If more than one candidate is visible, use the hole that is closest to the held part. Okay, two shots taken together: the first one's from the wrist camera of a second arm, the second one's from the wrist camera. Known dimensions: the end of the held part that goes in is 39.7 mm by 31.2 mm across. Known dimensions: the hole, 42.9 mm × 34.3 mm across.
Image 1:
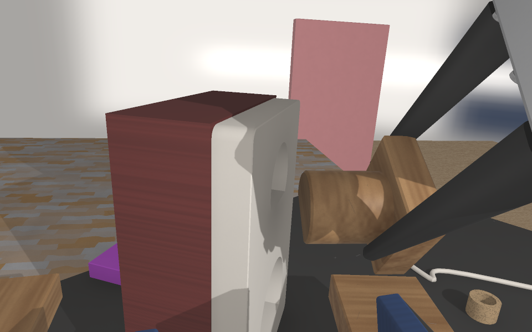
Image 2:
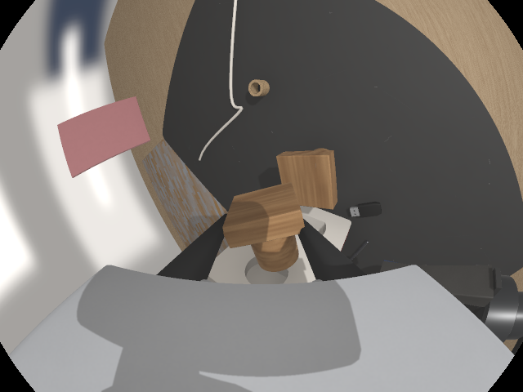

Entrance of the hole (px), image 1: (280, 180)
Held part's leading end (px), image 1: (303, 206)
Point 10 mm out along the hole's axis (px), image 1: (297, 182)
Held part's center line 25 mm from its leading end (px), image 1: (348, 206)
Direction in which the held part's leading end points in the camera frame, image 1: [-1.00, -0.01, -0.08]
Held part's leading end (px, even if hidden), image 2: (278, 257)
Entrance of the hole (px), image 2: (266, 270)
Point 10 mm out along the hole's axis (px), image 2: (266, 265)
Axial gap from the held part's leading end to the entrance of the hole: 14.9 mm
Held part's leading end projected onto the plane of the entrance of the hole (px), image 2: (277, 265)
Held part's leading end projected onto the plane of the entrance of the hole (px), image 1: (276, 202)
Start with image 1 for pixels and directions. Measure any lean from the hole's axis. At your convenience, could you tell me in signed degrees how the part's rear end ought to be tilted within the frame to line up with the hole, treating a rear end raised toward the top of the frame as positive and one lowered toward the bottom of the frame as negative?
-8°
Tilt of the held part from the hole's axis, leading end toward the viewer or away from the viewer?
Toward
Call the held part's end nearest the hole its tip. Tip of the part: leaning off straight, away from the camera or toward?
Toward
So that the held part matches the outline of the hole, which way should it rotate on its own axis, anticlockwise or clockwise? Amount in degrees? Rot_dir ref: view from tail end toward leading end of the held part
Clockwise, 35 deg
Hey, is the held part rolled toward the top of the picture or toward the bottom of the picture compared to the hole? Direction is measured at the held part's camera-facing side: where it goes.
Down
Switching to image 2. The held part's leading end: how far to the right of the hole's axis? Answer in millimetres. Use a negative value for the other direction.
10.4
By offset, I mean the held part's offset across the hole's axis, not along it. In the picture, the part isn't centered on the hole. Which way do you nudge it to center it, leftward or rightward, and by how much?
Leftward, 10.4 mm
